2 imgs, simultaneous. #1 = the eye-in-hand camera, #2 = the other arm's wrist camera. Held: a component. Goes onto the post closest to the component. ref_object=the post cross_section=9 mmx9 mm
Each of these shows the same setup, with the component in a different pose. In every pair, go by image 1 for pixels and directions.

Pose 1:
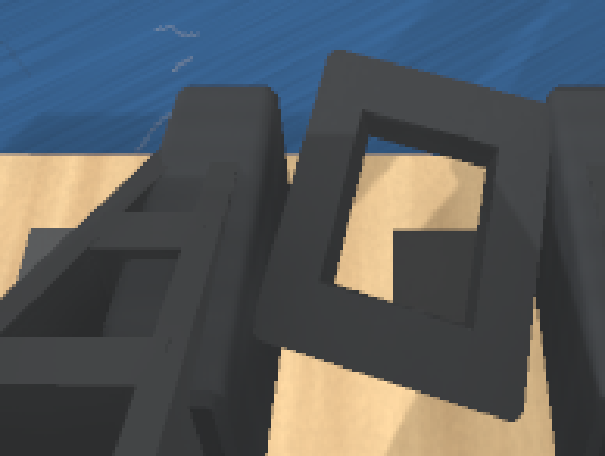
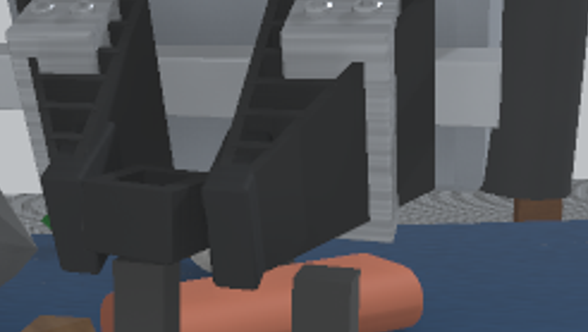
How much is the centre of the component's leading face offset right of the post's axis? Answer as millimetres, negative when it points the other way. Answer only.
-2.8

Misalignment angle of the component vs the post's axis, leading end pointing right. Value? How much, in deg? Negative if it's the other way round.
0

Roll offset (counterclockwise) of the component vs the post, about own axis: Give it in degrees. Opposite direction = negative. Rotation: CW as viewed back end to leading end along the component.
-13

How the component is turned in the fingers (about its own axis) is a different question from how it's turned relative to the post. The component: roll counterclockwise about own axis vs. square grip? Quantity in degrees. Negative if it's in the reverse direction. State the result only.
-13
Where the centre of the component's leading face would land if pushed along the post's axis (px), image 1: x=413, y=226

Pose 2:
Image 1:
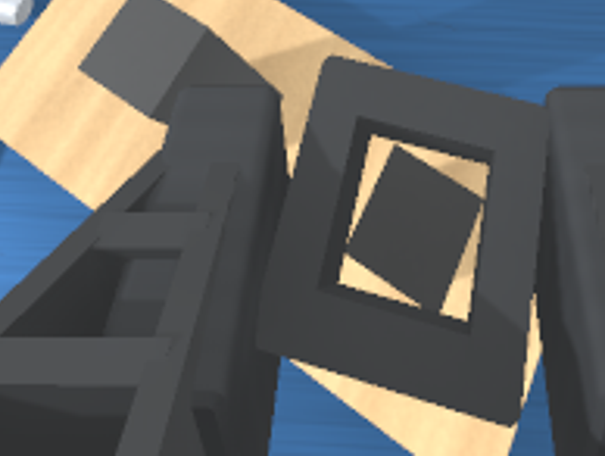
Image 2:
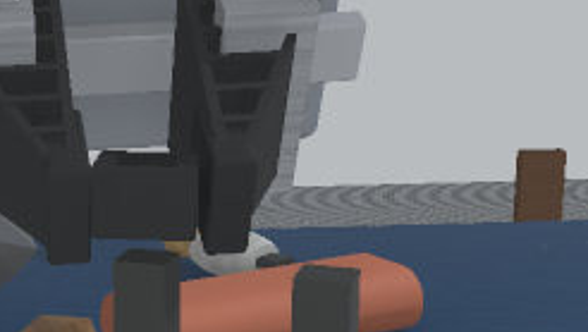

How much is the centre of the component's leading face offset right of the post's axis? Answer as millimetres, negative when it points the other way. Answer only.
0.2

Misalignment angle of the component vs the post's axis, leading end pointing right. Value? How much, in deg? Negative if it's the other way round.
1

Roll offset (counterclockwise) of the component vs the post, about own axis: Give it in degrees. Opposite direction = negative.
15

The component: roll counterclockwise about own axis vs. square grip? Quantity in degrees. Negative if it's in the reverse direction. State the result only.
-13
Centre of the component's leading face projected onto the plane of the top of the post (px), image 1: x=417, y=222

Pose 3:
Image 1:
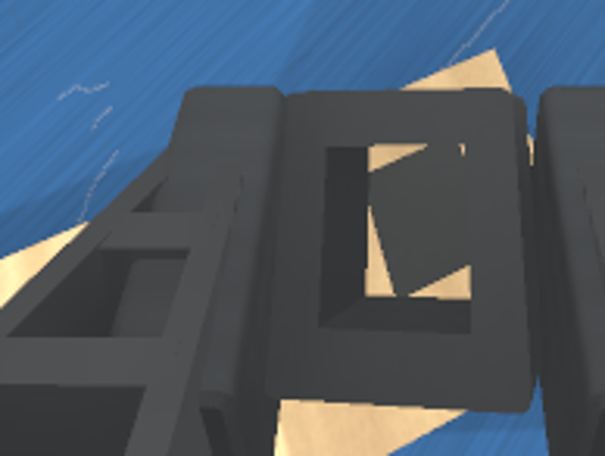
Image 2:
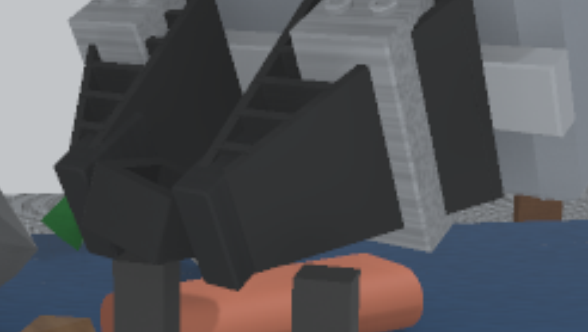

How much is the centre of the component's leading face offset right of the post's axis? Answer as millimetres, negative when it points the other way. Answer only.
-0.1

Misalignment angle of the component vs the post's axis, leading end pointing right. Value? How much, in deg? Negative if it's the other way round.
14

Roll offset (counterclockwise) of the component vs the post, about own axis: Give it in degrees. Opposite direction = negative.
-21

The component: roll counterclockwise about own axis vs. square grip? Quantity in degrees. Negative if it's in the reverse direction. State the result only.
1
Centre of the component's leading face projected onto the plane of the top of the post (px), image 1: x=427, y=217

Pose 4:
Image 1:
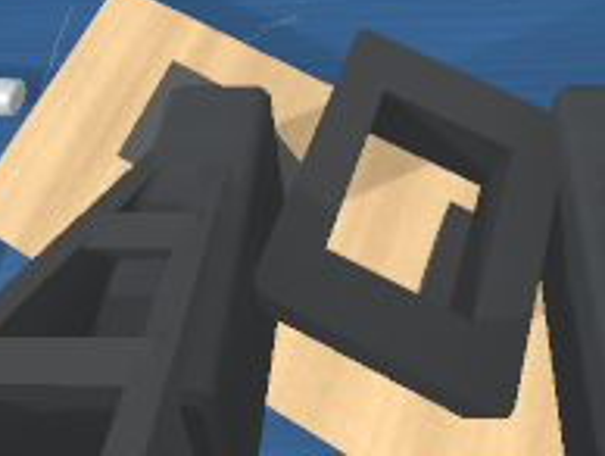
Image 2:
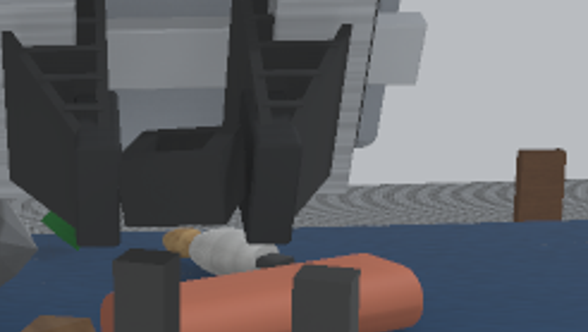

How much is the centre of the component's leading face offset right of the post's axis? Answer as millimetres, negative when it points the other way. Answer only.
-6.6

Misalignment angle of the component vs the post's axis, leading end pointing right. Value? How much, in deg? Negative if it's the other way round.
-8

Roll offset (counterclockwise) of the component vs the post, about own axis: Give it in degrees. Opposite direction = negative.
2

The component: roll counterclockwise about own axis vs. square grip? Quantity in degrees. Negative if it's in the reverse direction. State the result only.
-21
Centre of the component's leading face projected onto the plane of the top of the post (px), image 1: x=403, y=234
